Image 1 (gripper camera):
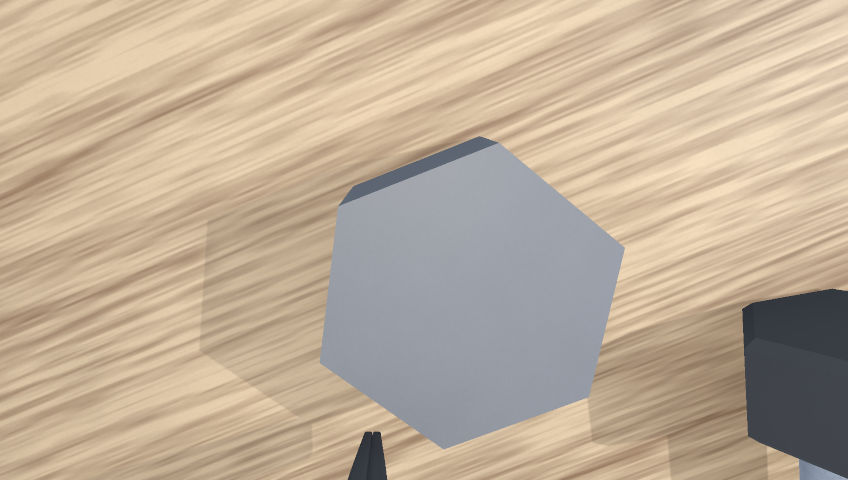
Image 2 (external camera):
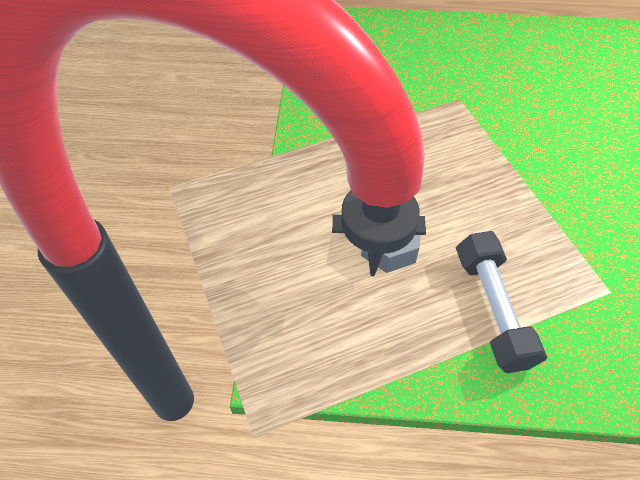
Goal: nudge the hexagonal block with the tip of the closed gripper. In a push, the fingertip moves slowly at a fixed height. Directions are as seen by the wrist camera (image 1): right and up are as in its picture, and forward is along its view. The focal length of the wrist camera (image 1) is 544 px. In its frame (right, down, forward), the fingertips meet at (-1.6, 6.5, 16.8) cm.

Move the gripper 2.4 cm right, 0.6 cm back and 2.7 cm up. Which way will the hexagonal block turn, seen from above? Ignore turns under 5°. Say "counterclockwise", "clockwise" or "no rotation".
counterclockwise

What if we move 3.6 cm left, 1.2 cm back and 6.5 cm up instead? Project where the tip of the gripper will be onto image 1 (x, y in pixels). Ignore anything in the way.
(245, 241)

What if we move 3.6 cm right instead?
(489, 450)

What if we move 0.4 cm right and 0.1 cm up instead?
(385, 445)

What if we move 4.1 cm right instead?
(506, 450)
